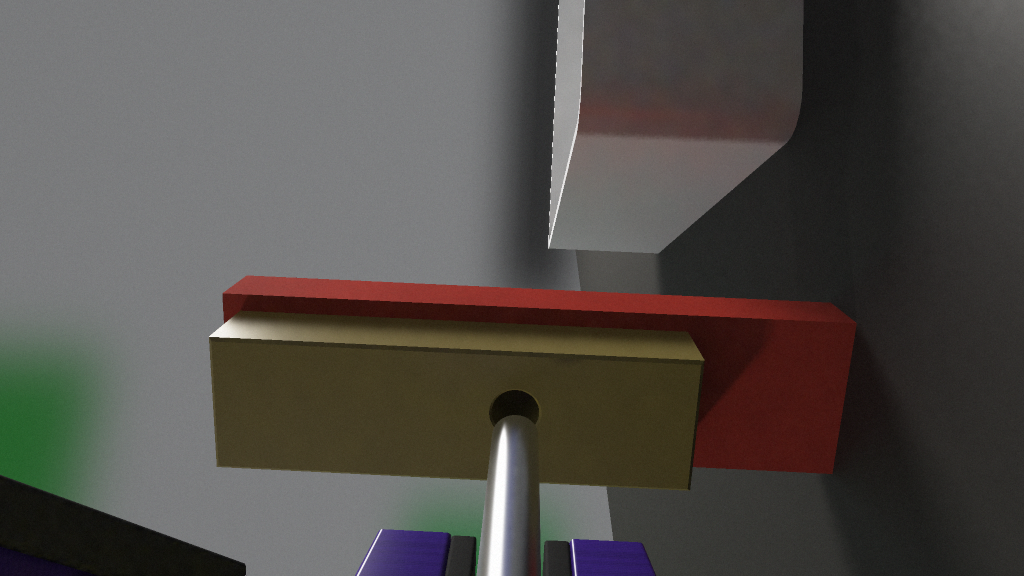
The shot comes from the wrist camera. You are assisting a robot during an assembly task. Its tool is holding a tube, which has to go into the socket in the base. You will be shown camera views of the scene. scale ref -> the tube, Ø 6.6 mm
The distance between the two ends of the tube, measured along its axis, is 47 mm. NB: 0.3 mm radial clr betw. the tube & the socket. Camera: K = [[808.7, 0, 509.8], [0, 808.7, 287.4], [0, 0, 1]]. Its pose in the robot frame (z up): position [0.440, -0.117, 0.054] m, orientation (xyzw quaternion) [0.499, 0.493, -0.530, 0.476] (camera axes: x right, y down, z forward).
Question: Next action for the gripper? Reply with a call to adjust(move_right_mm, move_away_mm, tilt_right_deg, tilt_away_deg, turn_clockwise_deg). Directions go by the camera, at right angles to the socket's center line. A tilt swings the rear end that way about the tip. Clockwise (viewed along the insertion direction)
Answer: adjust(-0.2, -0.2, 0, 0, 0)
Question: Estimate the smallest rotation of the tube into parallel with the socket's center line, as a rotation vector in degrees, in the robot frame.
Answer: [0, 0, 0]
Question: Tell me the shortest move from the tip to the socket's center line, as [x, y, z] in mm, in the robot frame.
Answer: [-0.2, 0.1, 0.2]
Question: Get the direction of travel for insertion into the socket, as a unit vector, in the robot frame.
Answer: [-0.32, -0.95, 0.00]
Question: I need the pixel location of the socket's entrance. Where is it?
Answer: (515, 413)
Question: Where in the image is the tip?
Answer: (515, 436)
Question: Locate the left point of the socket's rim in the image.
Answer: (491, 411)
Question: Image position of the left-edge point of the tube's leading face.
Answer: (492, 435)
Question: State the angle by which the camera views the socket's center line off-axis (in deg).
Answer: 24
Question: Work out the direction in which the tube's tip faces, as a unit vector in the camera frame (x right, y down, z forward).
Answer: [0.03, -0.26, 0.96]
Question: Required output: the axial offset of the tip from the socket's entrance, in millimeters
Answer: 7.7
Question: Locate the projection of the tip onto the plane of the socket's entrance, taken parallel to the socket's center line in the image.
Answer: (516, 414)
